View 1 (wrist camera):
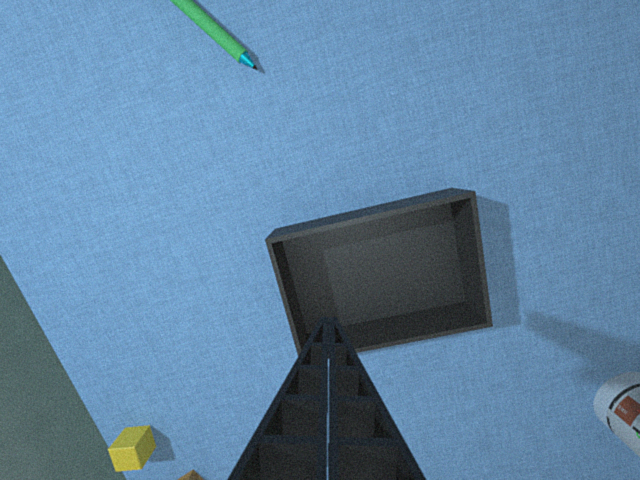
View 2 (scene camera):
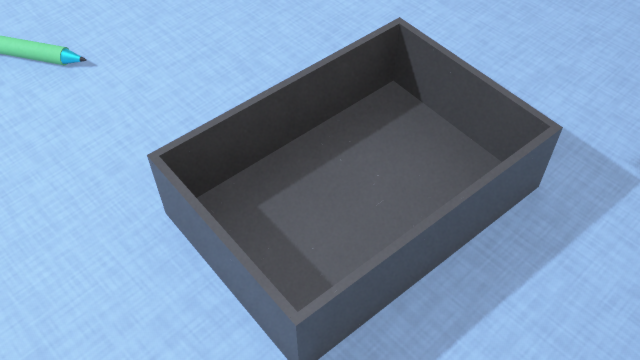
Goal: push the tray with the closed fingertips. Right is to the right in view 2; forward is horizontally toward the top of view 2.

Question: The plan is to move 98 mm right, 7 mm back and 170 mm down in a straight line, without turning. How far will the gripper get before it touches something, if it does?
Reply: About 184 mm
